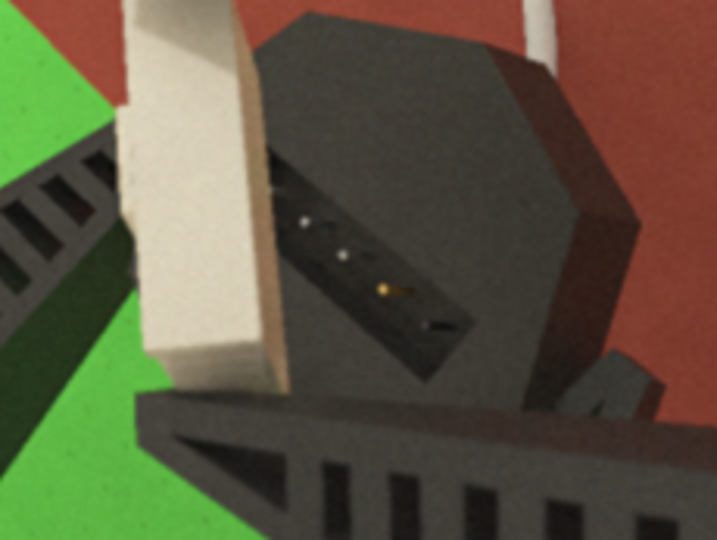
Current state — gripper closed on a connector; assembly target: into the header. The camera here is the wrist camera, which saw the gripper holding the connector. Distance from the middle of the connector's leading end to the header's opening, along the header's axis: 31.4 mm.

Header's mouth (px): [335, 253]
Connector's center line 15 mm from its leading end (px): [198, 175]
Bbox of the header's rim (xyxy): [212, 135, 478, 385]
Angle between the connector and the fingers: 65 deg
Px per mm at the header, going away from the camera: 8.5
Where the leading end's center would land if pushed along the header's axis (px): [391, 262]

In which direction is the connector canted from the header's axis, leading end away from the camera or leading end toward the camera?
Away

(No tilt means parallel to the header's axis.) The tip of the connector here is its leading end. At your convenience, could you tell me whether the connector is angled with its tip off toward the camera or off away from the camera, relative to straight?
Away

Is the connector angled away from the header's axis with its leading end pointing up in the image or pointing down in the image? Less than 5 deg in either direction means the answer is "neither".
Down

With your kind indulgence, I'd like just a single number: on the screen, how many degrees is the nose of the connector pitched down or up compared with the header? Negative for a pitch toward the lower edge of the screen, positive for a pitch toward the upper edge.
-21°

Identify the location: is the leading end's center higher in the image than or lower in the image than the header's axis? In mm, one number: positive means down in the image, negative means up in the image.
0.2

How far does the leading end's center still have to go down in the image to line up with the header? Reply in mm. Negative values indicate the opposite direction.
-0.2

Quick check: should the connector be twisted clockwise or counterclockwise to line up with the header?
counterclockwise

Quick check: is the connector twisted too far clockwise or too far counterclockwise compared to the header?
clockwise

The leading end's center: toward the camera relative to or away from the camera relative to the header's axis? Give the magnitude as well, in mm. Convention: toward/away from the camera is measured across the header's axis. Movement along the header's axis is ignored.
6.4 mm toward

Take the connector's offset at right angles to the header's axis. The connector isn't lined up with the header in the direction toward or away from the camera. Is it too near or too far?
Too near

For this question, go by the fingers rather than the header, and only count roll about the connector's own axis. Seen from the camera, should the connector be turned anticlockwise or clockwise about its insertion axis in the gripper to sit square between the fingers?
Clockwise

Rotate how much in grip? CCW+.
-7°
